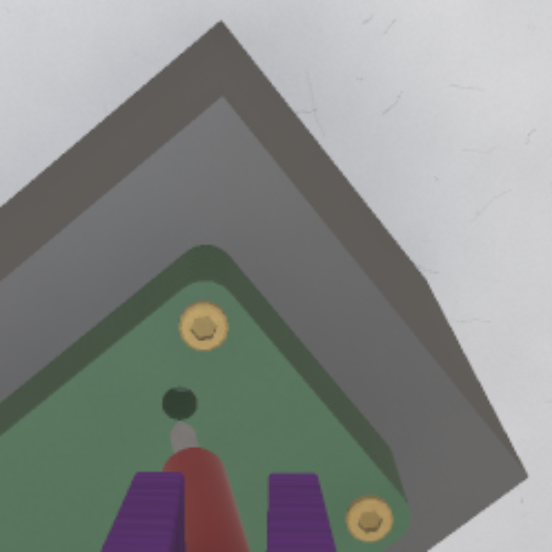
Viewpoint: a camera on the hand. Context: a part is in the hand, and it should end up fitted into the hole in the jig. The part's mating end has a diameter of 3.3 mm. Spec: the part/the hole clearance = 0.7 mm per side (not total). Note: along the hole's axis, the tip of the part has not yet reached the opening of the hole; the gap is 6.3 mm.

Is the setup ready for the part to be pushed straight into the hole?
Not yet. Tilt the part's back end 6° left, pivoting on its tip. Then slide it straight in.
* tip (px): (179, 422)
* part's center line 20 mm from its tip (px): (193, 478)
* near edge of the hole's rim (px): (180, 386)
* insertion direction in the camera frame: [-0.04, -0.36, 0.93]
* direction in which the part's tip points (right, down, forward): [-0.14, -0.37, 0.92]
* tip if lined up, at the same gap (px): (178, 418)
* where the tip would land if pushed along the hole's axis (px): (180, 407)
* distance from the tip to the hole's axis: 0.5 mm
